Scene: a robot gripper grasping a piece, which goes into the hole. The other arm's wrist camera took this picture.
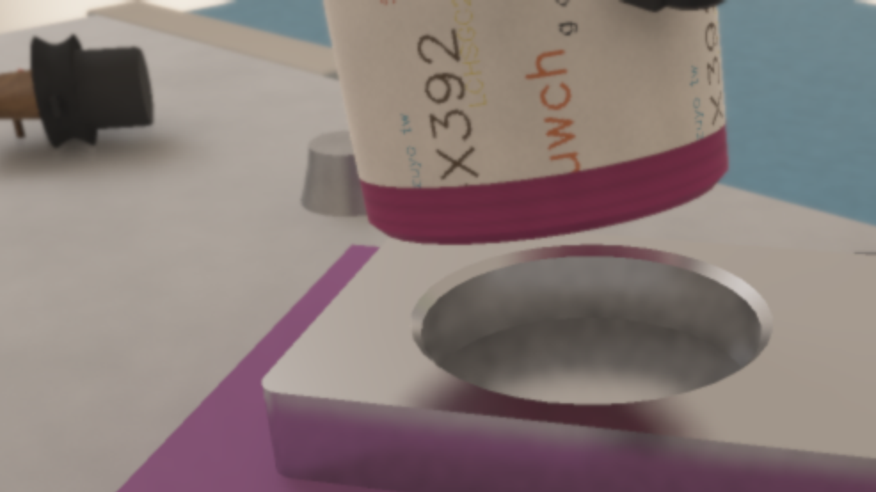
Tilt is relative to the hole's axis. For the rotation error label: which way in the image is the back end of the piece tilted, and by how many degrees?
Left, 7°

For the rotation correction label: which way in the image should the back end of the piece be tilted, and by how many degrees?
Right, 7°

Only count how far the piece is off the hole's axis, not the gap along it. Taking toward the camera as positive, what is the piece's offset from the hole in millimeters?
8.2 mm

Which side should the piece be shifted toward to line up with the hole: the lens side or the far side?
the far side

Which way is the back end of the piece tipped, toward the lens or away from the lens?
Away from the lens

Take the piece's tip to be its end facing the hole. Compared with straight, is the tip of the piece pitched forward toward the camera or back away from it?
The tip is pitched forward toward the camera.

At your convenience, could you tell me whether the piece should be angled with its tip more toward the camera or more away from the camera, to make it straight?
Away

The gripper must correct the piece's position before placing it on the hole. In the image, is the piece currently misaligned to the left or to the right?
To the left

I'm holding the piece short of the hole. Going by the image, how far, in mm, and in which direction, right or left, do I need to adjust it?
8.0 mm, right

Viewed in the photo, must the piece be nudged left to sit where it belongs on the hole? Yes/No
No
